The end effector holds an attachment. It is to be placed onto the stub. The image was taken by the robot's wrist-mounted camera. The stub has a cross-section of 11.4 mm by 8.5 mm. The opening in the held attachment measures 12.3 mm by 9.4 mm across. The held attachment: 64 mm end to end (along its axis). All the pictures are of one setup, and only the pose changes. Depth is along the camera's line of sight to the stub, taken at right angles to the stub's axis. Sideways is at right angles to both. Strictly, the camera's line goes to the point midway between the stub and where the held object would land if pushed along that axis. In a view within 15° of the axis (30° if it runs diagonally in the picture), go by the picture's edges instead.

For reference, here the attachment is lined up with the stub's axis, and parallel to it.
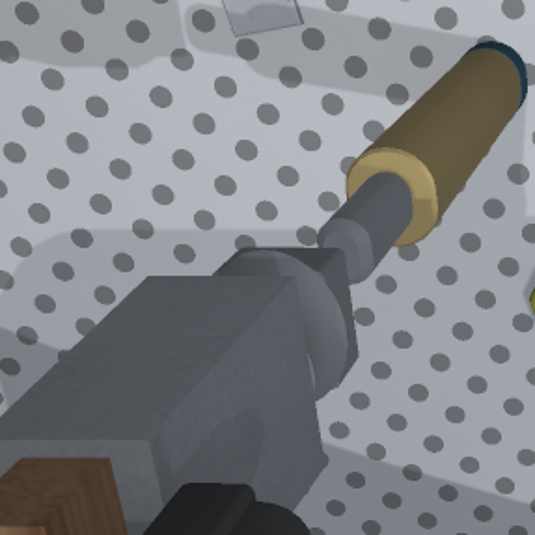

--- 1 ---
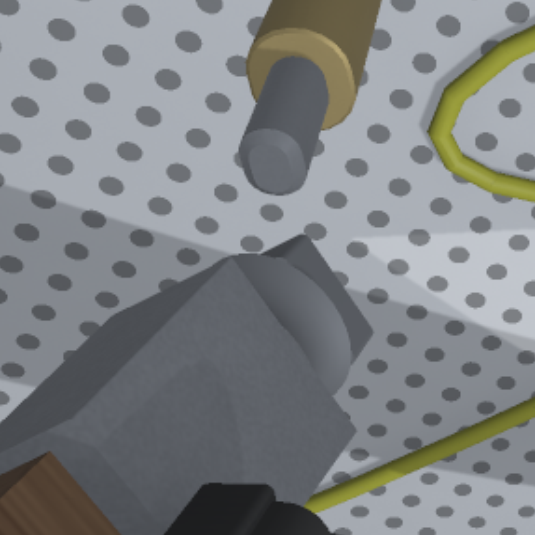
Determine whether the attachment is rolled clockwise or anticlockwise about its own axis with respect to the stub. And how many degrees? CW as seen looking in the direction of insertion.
27 deg anticlockwise

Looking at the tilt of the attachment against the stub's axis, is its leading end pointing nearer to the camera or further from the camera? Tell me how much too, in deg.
9 deg further

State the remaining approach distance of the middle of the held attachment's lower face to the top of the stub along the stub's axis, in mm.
12 mm

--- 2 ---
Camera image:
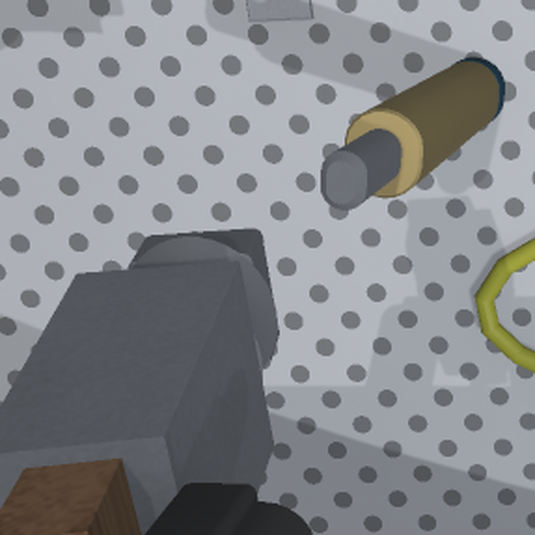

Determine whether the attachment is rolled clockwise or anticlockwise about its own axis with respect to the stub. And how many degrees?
8 deg anticlockwise

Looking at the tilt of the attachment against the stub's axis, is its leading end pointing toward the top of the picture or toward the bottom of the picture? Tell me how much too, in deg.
10 deg up

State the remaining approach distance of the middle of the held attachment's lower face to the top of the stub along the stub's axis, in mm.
51 mm

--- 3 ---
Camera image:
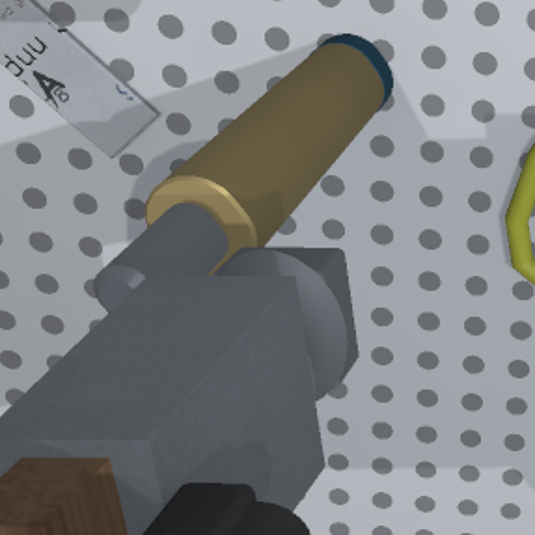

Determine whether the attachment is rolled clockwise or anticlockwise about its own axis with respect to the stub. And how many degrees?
29 deg clockwise

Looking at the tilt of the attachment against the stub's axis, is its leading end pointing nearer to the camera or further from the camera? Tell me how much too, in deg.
1 deg further

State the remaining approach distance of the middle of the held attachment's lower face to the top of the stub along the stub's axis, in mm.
2 mm

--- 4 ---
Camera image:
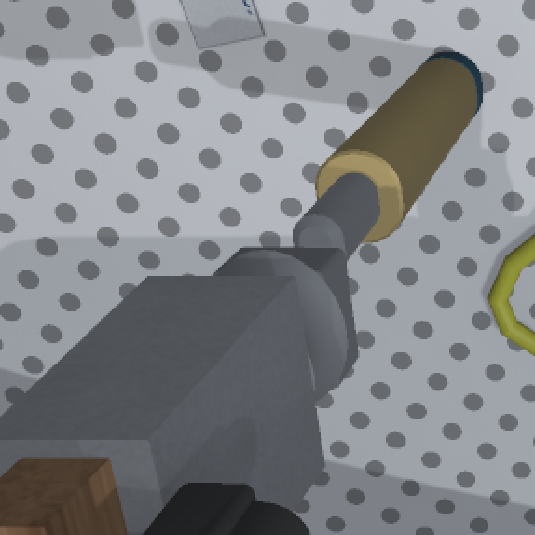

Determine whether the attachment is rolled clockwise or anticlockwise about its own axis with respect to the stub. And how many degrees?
0 deg

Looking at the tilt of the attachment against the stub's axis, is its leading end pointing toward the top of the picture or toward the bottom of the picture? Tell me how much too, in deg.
1 deg up

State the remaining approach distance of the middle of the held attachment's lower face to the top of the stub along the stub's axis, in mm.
30 mm

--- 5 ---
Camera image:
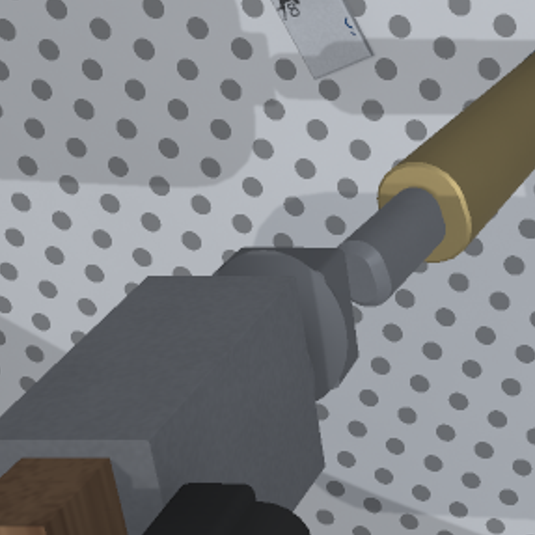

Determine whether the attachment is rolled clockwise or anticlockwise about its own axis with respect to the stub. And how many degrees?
12 deg clockwise

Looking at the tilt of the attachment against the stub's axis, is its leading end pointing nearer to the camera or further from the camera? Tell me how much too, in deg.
6 deg further

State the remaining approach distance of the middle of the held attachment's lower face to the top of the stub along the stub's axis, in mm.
12 mm

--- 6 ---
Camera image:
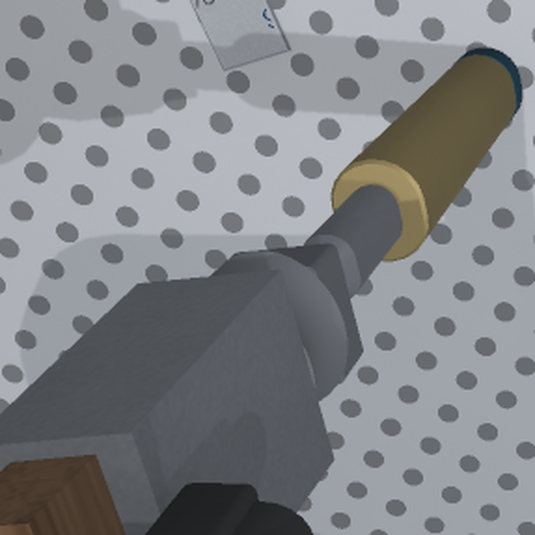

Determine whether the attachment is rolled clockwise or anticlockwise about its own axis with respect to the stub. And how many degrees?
0 deg

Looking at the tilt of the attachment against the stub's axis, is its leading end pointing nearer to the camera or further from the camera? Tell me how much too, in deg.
0 deg

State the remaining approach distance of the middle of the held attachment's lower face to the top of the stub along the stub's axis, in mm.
11 mm

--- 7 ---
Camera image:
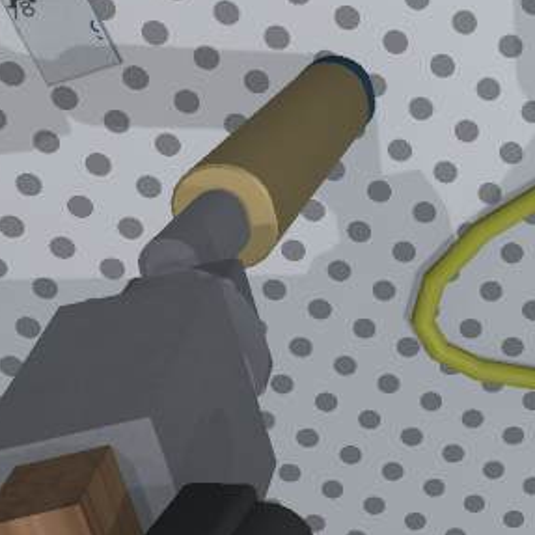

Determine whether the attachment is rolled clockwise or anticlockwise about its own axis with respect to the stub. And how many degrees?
1 deg anticlockwise

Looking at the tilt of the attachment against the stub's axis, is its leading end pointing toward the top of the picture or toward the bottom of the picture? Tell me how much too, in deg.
1 deg down

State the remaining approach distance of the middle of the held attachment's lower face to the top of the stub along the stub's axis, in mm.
7 mm
